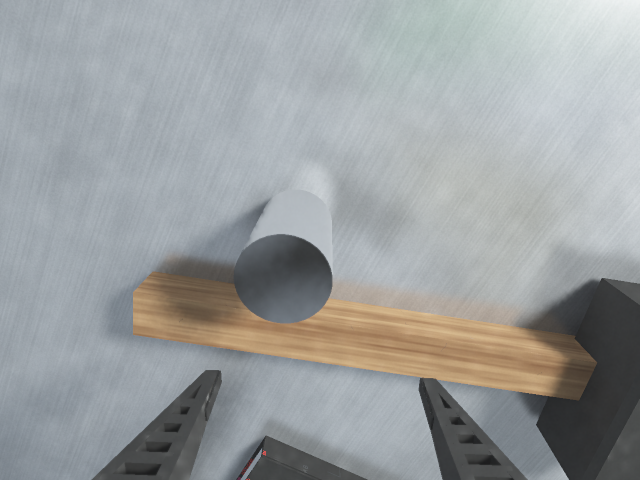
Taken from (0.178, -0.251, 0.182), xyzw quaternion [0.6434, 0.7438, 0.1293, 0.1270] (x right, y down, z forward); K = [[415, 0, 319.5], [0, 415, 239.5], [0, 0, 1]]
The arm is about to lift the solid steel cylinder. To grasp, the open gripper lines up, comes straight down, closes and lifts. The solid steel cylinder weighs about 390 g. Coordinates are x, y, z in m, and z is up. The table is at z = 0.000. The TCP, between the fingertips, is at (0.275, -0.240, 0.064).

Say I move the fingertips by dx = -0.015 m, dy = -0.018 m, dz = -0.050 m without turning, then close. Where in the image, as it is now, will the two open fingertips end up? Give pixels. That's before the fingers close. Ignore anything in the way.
(211, 270) and (365, 276)

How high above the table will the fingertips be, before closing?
0.014 m

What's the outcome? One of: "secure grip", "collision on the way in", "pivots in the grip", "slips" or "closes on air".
slips

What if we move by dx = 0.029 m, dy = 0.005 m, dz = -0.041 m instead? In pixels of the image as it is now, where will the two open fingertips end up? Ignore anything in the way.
(250, 369) and (398, 375)

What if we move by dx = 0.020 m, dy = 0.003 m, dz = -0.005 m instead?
(230, 411) and (412, 417)
